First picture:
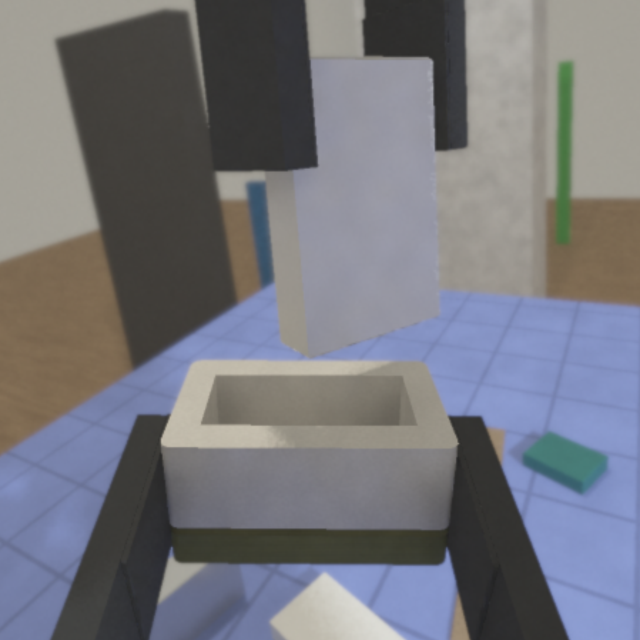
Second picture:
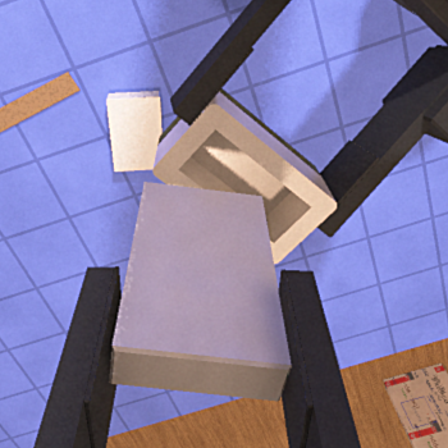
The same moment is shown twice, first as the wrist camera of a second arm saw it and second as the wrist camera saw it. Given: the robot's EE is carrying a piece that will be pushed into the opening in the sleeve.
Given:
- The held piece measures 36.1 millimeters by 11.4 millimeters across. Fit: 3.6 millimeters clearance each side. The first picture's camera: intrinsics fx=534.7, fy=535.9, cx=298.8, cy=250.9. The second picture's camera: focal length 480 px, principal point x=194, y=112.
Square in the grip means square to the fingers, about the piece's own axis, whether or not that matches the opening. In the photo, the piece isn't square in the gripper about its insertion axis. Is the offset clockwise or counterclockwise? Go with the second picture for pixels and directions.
Clockwise
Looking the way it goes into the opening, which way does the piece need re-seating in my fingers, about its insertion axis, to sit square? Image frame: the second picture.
Counterclockwise
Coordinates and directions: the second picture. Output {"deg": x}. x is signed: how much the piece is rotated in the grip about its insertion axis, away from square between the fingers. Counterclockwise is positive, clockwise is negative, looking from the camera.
{"deg": -8}
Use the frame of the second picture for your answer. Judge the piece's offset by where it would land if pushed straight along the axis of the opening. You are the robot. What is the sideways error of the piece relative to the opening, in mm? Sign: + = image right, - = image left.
-14.9 mm
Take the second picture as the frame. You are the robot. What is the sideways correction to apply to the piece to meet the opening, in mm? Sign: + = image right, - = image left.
+14.9 mm
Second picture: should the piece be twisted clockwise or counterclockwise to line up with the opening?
clockwise
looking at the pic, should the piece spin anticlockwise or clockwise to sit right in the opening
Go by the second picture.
clockwise
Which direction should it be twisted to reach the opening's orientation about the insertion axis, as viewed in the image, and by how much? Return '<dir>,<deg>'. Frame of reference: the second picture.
clockwise,33
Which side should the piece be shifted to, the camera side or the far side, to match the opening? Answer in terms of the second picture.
The far side, 3.0 mm.
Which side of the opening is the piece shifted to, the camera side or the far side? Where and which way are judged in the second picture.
The camera side, 3.0 mm.
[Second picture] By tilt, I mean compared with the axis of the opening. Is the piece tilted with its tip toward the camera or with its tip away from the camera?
It's tilted 8° with its tip toward the camera.
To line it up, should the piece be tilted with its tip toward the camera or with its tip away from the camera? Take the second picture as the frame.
Tilt it 8° with its tip away from the camera.
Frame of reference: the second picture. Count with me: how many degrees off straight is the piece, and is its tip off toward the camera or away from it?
8 degrees, toward the camera.
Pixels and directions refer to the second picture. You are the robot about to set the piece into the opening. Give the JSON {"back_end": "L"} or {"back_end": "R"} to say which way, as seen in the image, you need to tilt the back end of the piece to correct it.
{"back_end": "R"}
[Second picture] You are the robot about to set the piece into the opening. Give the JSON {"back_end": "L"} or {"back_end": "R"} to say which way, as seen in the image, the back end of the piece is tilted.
{"back_end": "L"}
